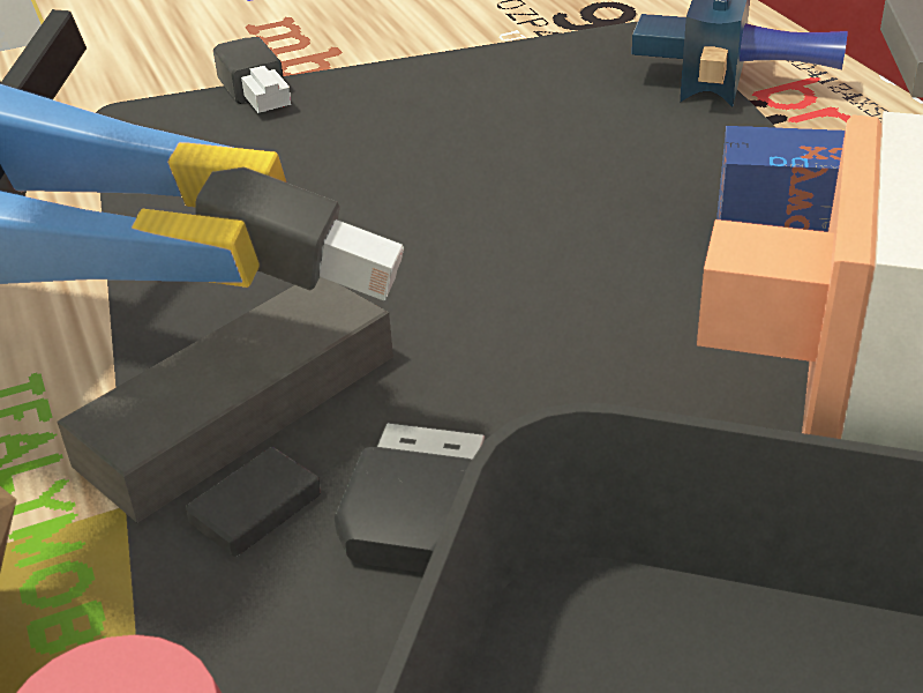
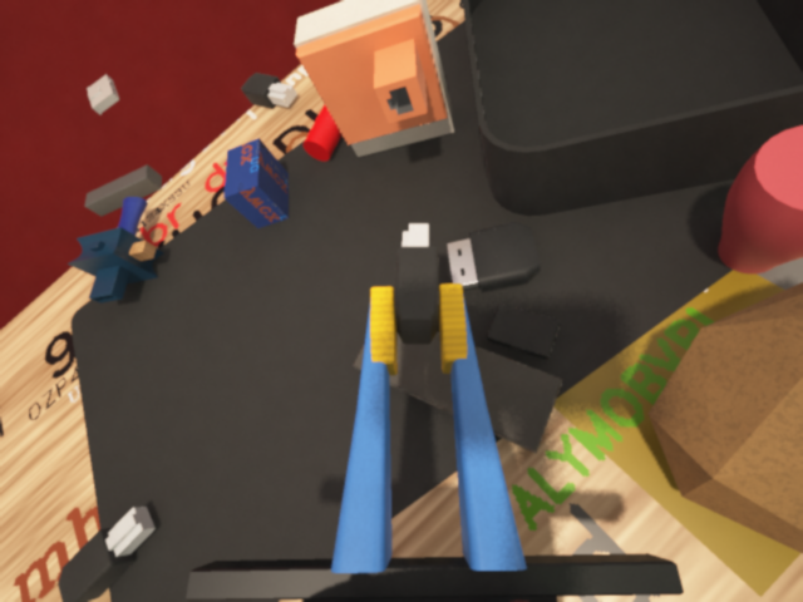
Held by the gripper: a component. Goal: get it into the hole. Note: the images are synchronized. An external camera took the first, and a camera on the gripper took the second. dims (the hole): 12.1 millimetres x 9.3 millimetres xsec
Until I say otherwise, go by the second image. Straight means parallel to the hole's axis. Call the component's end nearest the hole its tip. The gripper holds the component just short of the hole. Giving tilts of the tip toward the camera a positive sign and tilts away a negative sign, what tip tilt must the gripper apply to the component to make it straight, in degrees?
+17°
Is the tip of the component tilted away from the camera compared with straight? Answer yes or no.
yes
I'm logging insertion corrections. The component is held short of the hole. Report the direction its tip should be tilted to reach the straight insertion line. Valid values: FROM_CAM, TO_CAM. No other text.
TO_CAM
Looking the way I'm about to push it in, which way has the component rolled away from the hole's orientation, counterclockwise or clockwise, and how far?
Clockwise, 15°.
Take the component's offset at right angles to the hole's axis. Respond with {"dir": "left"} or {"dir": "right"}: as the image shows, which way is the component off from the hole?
{"dir": "right"}
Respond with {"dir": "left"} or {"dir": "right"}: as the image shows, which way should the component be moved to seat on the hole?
{"dir": "left"}
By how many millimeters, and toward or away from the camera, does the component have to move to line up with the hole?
4.2 mm toward the camera.
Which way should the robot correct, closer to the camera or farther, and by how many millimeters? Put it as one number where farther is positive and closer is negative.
-4.2 mm
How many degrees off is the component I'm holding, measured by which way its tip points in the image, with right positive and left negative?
3°
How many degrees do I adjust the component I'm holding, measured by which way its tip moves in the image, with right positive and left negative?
-3°
